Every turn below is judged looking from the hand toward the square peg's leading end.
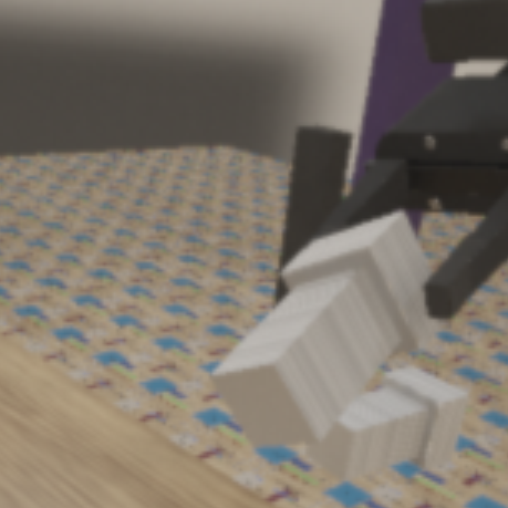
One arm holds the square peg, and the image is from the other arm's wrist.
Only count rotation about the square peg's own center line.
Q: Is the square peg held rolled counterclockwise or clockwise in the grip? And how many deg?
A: 21.0° clockwise
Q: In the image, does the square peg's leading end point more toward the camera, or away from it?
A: Toward
